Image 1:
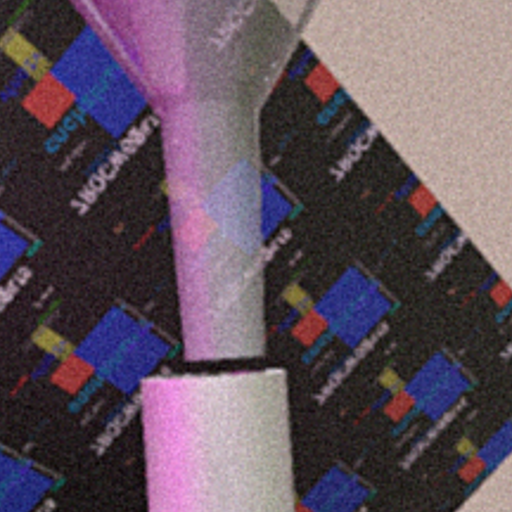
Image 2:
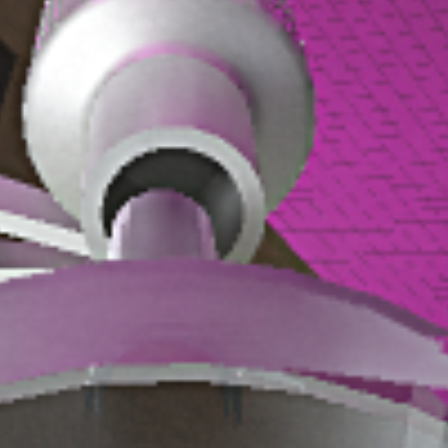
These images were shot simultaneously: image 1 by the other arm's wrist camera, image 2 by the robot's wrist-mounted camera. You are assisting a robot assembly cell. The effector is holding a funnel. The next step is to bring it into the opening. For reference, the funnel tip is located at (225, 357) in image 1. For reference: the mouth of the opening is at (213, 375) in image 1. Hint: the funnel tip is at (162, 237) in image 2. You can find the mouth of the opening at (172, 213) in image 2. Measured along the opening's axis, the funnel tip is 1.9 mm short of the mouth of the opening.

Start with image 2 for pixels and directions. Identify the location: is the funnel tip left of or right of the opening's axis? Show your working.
Leading end at (162, 237), opening at (172, 213)
Gap along the axis ≈ 1.9 mm
Pushed straight in, it lands at (162, 228)
Its miss has a component of 10.9 px left
Scale that way ≈ 11.29 px/mm
Offset = 10.9 / 11.29 = 1.0 mm
=> left

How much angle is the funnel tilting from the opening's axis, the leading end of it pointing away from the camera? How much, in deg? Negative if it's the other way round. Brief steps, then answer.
If it were straight, the funnel would be seen about 24° from end-on
It's seen about 24° from end-on
Its back end leans 24 - 24 = 0°
=> 0

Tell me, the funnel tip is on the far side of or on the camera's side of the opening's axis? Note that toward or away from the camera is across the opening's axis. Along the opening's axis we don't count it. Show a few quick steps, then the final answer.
Image 2: leading end at (162, 237), opening at (172, 213)
Image 1: leading end at (225, 357), opening at (213, 375)
Let g be the gap along the axis, d the offset away from image 2's camera, and s the offset to the right in image 2
s ≈ -1.0 mm
In image 2 it looks 2.0 mm out along the axis: 0.4 g + 0.92 d + 0.01 s = 2.0
In image 1 it looks 1.9 mm out along the axis: 1.0 g + 0.01 d + 0.03 s = 1.9
Solving: g = 1.9 mm, d = 1.4 mm
=> far side

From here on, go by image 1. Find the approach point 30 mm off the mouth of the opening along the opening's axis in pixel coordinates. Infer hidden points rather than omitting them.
(195, 115)

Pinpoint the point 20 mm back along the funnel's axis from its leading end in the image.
(213, 183)

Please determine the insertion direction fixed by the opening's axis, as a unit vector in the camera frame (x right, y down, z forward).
[0.07, 1.00, -0.02]

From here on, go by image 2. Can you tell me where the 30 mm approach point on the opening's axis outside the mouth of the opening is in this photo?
(177, 387)

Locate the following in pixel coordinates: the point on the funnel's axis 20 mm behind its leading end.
(163, 348)

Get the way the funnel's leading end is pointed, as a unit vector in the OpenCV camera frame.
[0.01, -0.27, 0.96]

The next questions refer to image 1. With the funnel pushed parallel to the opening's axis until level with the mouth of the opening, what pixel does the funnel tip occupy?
(226, 374)
